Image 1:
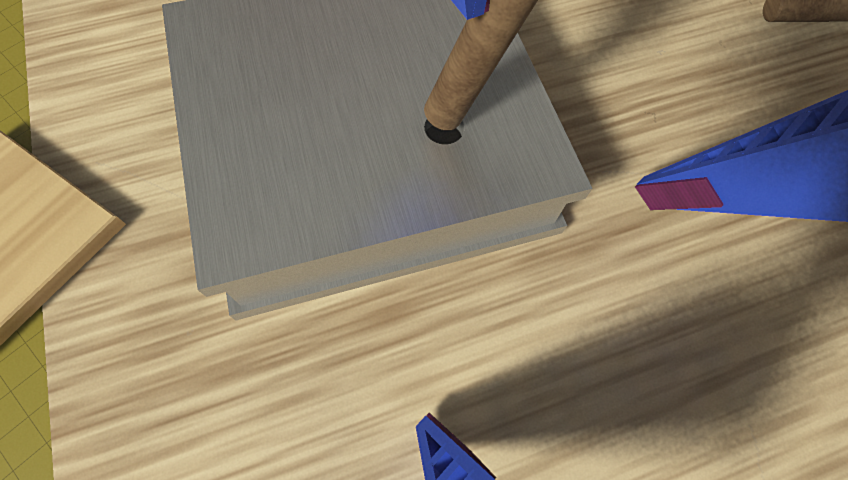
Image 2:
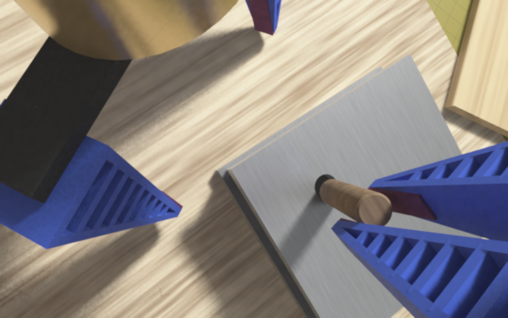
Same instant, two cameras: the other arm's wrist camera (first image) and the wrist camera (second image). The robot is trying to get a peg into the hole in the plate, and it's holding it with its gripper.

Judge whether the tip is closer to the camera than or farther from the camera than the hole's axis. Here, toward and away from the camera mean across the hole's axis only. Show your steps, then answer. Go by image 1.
Image 1: tip at (442, 114), hole at (444, 127)
Image 2: tip at (332, 191), hole at (326, 187)
Let g be the gap along the axis, d the offset away from image 1's camera, and s the offset to the right in image 1
s ≈ -0.9 mm
In image 1 it looks 3.4 mm out along the axis: 0.59 g + 0.81 d = 3.4
In image 2 it looks 1.9 mm across the axis (down is positive): 0.98 d + 0.22 s = 1.9
Solving: g = 2.8 mm, d = 2.1 mm
Answer: Farther
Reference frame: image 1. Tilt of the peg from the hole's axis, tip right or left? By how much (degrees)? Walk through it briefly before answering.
Tip at (442, 114)
30 mm back along its center line: (486, 36)
If it were straight, that would be at (450, 31)
The difference has a component of 36.0 px right
At about 4.42 px/mm, that's 36.0 / 4.42 = 8.1 mm
Its tail end leans asin(8.1 / 30) = 16° that way, so its tip points left
Answer: Left, 16 degrees
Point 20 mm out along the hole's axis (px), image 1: (449, 78)
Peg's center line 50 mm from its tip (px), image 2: (367, 207)
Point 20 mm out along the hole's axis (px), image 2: (349, 188)
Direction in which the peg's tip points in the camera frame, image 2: [-0.04, -0.03, 1.00]
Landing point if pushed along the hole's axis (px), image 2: (329, 191)
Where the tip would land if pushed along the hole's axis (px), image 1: (441, 120)
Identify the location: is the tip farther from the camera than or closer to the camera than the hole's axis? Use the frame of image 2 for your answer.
Farther
